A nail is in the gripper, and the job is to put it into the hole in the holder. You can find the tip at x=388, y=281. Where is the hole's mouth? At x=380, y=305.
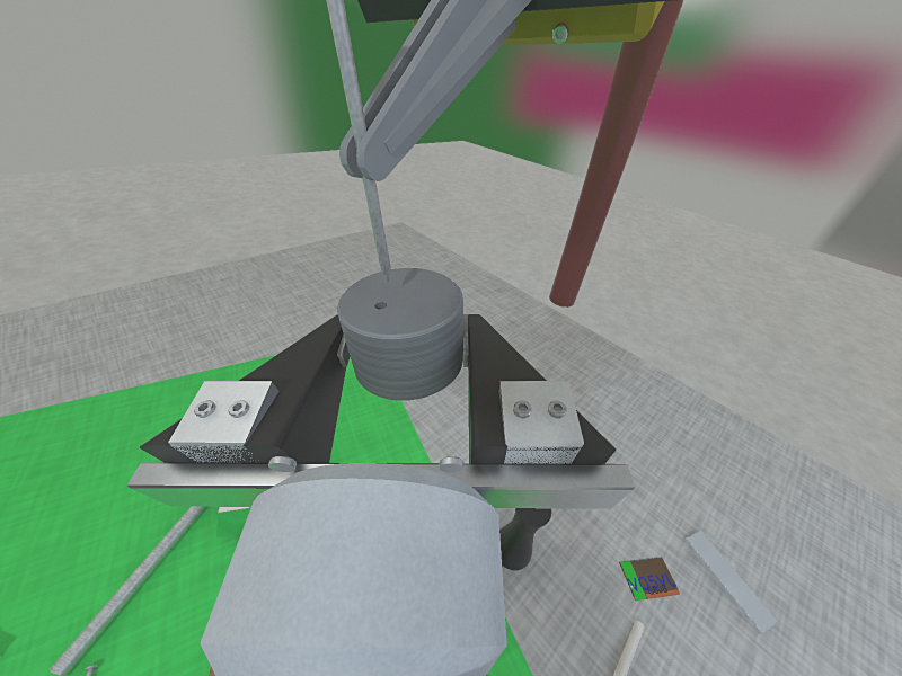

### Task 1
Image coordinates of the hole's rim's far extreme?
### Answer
x=380, y=302

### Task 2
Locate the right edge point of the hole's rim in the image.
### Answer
x=386, y=304

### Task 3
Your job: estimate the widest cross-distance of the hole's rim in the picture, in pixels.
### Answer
13

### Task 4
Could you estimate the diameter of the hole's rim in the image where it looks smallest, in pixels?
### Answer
7

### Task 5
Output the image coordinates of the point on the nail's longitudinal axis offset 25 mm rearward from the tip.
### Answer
x=372, y=196

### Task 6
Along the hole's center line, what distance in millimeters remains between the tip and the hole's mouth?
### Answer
6 mm

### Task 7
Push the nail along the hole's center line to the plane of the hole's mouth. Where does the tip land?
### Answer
x=391, y=298

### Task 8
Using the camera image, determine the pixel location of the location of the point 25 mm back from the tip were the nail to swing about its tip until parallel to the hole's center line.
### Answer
x=374, y=194

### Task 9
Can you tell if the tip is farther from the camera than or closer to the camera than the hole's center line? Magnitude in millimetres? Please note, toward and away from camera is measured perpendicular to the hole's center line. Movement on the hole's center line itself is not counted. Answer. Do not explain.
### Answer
3 mm farther

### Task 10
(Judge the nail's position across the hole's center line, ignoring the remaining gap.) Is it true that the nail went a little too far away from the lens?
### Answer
Yes

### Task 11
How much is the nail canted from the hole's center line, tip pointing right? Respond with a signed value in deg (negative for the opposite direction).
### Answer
+1

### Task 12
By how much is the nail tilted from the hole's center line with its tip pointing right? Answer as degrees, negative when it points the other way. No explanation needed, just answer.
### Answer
+1

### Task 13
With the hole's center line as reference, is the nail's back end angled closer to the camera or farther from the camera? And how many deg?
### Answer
3° closer

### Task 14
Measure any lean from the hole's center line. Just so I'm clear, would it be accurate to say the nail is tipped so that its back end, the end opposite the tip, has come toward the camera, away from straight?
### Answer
Yes
